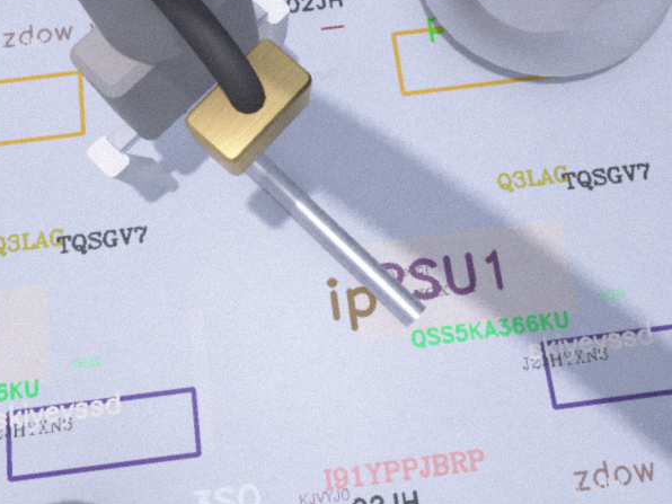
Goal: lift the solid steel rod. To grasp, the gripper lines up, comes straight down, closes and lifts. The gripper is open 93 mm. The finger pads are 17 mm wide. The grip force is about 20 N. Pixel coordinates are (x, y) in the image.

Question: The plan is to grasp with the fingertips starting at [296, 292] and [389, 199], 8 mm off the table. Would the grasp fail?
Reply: No
